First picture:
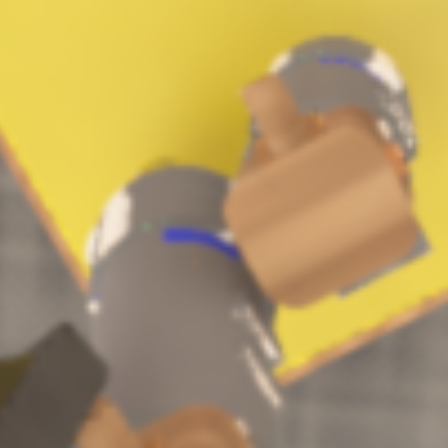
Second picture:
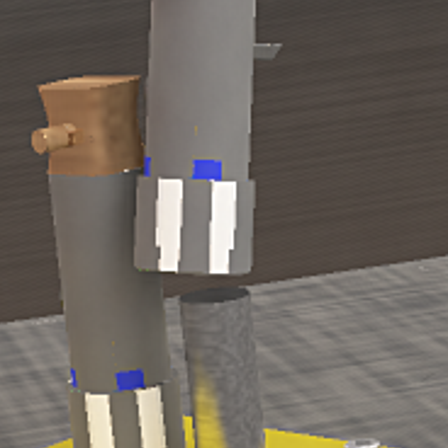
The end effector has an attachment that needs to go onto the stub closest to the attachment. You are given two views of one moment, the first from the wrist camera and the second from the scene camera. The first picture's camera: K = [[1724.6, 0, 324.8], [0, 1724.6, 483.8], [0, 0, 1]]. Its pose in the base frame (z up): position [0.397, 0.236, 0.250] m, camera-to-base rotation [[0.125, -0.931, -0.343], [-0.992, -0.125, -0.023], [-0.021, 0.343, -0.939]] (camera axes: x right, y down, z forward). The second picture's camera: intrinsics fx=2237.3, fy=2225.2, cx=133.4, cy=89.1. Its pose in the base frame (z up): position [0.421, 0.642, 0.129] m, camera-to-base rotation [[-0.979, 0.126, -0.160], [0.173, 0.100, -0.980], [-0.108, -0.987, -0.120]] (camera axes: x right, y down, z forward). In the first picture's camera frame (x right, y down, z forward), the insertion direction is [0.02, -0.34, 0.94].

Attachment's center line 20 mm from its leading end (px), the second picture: (196, 159)
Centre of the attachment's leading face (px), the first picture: (184, 249)
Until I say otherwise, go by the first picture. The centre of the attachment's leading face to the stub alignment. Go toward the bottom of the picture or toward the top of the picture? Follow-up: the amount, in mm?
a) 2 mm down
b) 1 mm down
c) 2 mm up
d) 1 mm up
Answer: a
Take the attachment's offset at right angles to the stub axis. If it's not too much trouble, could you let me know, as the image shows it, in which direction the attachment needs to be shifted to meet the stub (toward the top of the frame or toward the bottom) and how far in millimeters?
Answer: Toward the bottom of the frame, 2 mm
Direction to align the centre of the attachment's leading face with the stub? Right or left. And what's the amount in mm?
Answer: Left, 6 mm
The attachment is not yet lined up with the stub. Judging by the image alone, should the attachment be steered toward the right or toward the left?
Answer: Toward the left
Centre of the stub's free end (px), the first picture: (139, 256)
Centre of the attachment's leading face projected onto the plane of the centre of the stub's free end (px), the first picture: (187, 242)
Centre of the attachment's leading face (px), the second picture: (192, 269)
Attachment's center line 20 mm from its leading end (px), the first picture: (181, 320)
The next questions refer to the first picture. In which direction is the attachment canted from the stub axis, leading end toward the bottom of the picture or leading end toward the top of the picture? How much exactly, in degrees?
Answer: Up, 10 degrees
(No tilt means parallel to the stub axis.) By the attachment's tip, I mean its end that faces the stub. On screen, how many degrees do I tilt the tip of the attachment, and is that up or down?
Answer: 10°, down
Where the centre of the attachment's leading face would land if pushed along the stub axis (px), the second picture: (194, 291)
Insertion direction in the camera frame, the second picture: [0.11, 0.99, 0.12]
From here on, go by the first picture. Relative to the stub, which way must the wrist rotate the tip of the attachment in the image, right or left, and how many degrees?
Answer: Right, 4 degrees
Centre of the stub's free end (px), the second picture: (214, 295)
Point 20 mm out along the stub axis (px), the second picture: (202, 185)
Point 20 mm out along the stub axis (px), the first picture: (118, 295)
